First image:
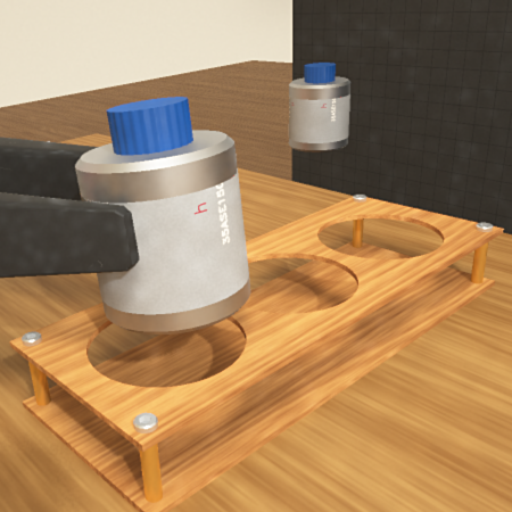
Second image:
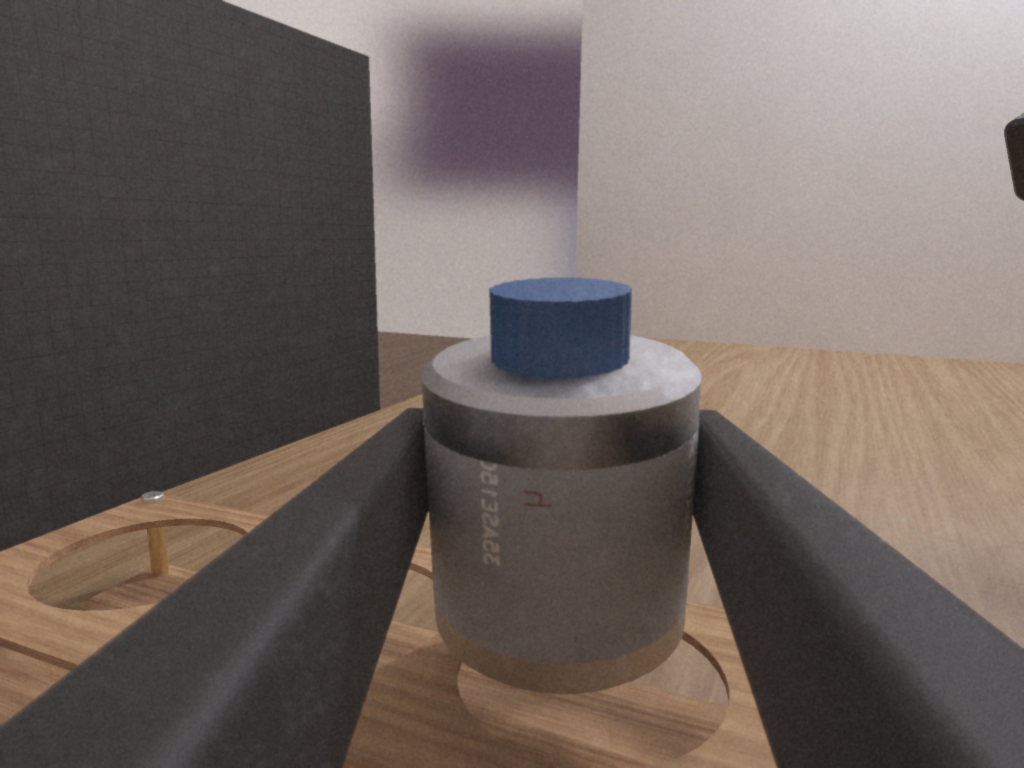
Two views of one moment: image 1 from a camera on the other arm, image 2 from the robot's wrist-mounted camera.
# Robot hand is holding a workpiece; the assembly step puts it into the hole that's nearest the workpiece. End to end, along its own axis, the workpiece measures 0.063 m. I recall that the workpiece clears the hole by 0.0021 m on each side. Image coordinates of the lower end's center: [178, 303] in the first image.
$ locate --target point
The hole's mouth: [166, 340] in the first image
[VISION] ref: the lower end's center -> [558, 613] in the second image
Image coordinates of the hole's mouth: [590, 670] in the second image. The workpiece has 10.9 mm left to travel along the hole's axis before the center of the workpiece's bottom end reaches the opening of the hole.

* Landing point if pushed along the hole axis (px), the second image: [557, 664]

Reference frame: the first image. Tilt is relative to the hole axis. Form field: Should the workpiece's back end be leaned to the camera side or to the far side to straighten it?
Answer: The back end should be leaned 4° to the camera side.

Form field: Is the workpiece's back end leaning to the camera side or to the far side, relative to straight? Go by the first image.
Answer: The back end leans 4° to the far side.
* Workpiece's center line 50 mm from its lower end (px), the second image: [559, 363]
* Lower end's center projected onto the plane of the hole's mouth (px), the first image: [180, 332]
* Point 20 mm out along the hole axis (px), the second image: [593, 575]

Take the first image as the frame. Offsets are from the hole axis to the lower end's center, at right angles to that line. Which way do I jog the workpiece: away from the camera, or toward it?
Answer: toward

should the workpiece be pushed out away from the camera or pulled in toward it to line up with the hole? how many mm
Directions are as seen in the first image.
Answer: pulled in toward the camera, 4.4 mm

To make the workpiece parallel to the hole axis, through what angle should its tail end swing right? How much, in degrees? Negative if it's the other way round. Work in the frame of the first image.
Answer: 4
